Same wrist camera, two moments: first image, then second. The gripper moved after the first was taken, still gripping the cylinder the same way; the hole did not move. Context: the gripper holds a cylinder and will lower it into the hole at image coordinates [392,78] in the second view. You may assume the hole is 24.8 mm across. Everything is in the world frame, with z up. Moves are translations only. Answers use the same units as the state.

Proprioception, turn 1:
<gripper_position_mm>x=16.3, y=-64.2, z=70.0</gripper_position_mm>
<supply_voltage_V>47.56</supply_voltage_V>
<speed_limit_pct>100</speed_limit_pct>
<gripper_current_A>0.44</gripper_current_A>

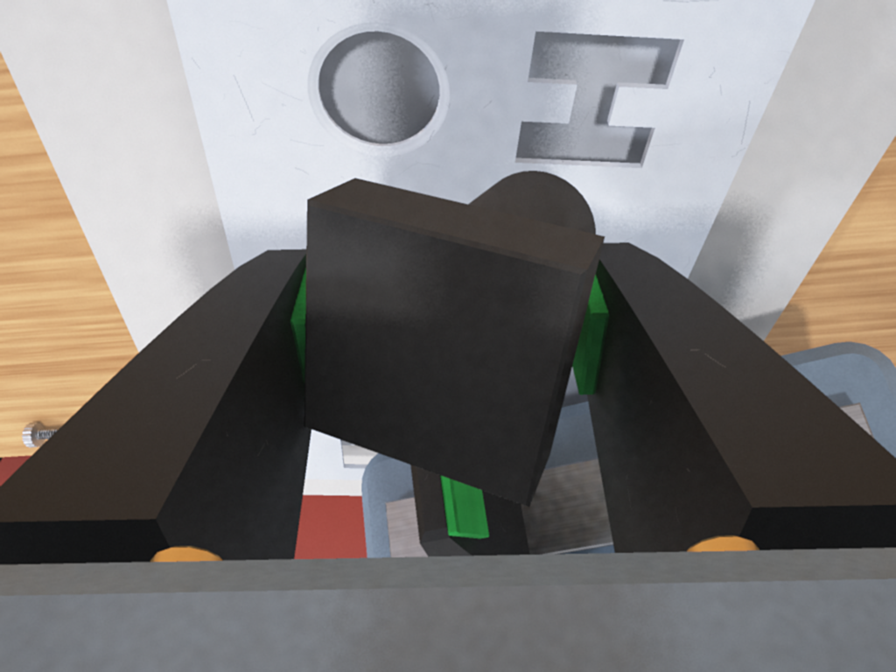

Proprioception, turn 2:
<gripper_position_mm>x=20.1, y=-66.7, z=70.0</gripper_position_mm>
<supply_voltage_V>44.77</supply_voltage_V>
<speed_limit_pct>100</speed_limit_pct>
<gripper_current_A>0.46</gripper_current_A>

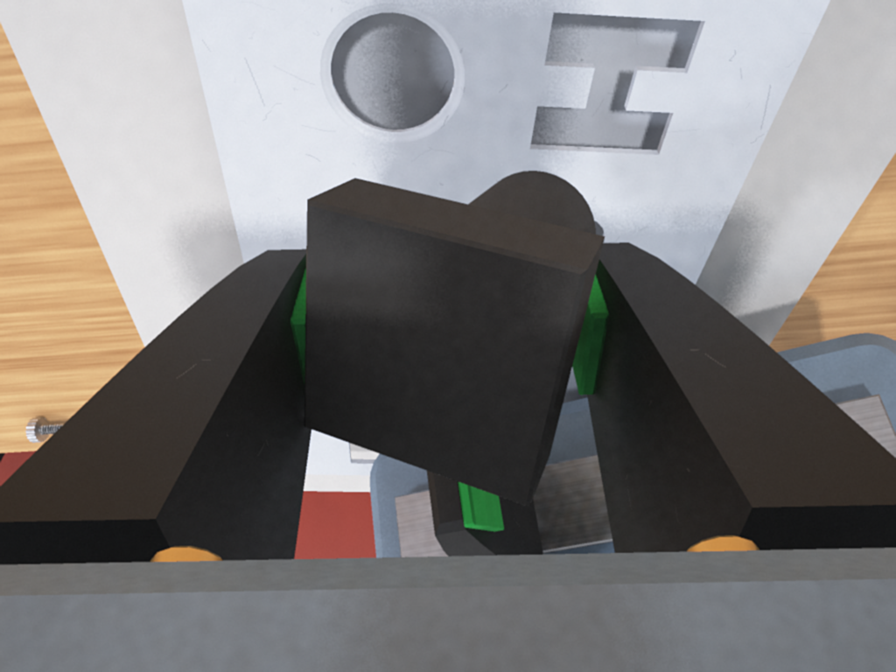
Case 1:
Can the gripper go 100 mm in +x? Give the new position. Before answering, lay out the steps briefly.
Now at x=20.1, y=-66.7, z=70.0
Move by x=100.0, y=0.0, z=0.0
x: 20.1 + 100.0 = 120.1
y: -66.7 + 0.0 = -66.7
z: 70.0 + 0.0 = 70.0
Answer: x=120.1, y=-66.7, z=70.0

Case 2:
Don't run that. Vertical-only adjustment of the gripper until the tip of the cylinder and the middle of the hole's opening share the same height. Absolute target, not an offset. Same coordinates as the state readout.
x=20.1, y=-66.7, z=45.2

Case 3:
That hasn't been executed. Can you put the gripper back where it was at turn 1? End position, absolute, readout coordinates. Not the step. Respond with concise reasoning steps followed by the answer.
Now at x=20.1, y=-66.7, z=70.0
Move by x=-3.8, y=2.5, z=0.0
x: 20.1 - 3.8 = 16.3
y: -66.7 + 2.5 = -64.2
z: 70.0 + 0.0 = 70.0
Answer: x=16.3, y=-64.2, z=70.0
